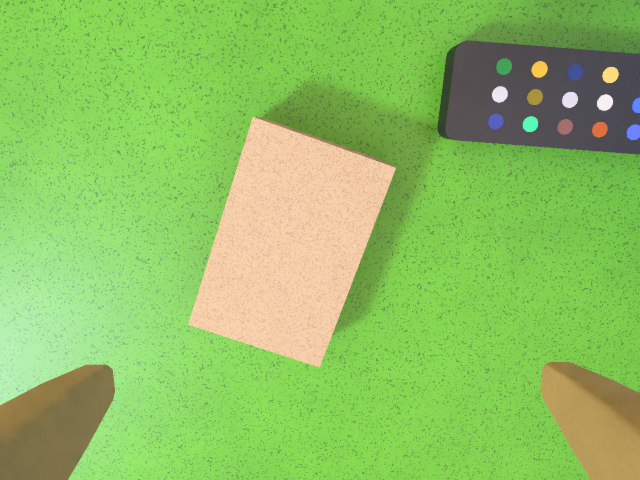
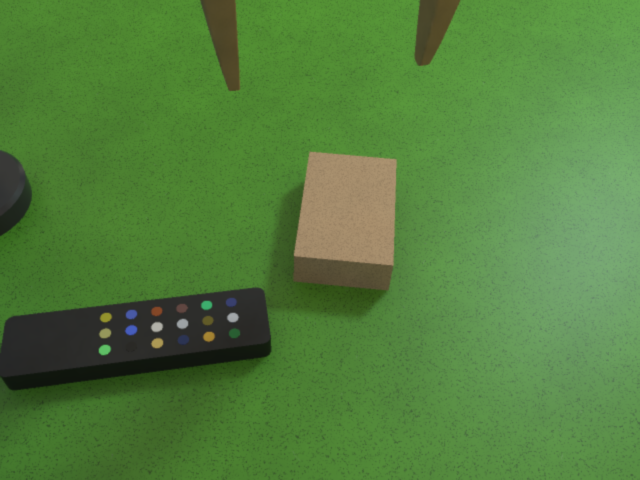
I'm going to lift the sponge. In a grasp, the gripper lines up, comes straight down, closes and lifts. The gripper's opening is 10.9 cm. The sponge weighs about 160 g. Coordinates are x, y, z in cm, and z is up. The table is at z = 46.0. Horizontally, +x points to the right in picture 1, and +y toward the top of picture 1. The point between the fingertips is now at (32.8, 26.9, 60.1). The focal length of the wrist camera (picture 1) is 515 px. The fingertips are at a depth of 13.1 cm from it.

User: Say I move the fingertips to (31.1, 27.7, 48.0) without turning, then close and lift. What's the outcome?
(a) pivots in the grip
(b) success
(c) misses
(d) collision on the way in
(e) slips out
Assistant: b
